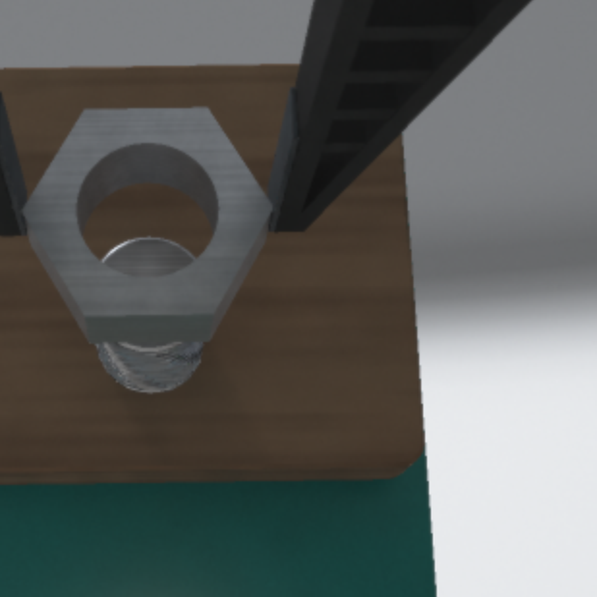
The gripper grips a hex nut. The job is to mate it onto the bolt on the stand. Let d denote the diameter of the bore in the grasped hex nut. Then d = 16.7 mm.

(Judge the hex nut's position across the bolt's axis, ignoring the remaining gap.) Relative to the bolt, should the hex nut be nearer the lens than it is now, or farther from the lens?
Nearer
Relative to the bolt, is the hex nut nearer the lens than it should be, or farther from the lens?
Farther
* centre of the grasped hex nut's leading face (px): (148, 244)
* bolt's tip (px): (149, 292)
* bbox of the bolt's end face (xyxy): [93, 239, 205, 347]
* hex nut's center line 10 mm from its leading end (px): (147, 219)
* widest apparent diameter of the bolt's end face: 113 px
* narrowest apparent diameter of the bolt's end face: 108 px
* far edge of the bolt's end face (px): (148, 239)
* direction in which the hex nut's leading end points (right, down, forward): [0.01, 0.30, 0.95]
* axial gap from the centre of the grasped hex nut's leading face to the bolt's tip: 4.1 mm
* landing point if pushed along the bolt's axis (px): (148, 254)
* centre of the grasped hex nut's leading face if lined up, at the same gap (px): (149, 283)
